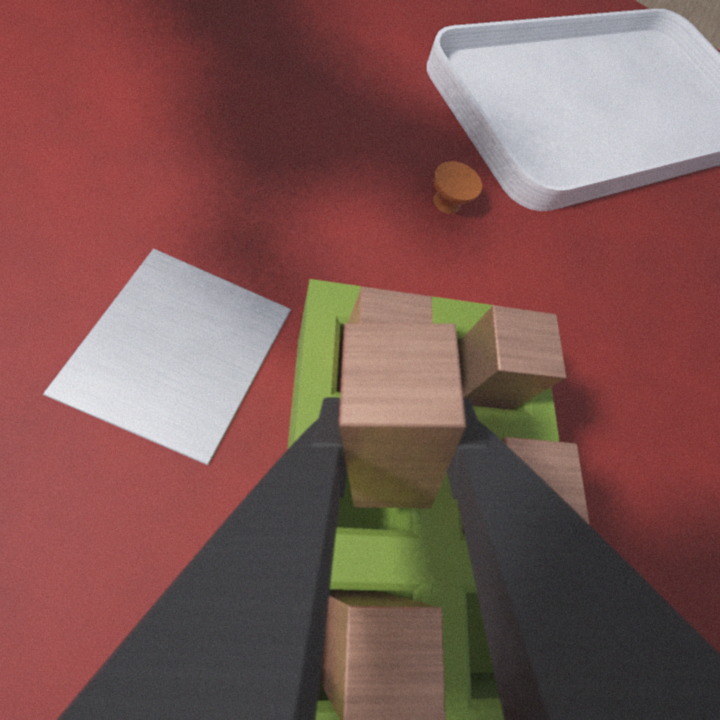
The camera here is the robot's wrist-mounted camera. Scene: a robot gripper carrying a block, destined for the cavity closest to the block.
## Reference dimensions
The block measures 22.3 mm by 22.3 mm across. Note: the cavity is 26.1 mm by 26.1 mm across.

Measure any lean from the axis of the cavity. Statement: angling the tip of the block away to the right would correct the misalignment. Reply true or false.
false
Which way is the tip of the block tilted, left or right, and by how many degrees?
Right, 13.3 degrees
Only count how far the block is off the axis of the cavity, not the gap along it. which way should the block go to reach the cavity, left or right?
left
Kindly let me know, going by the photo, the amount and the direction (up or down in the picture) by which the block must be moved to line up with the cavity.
Down, 3.3 mm
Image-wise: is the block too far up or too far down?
Too far up
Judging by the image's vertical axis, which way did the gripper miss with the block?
Up
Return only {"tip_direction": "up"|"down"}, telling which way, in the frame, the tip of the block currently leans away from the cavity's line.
{"tip_direction": "down"}
